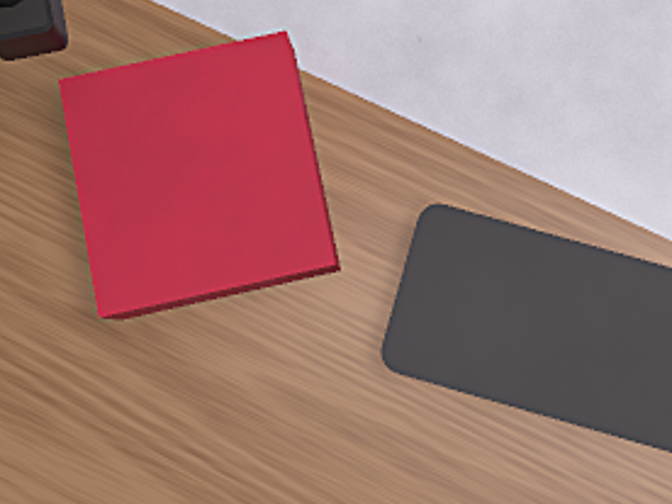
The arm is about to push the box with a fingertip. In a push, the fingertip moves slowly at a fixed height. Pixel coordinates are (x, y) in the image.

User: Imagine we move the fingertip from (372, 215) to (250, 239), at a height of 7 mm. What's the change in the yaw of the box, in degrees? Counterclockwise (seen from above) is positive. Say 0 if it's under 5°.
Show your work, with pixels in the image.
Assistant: In the image, it goes mostly left.
The center of mass is at (202, 177). Projected to the push's height, it's at (206, 180).
The push's line passes below the center of mass.
Pushing left, below the center of mass, turns it clockwise.
Answer: -18
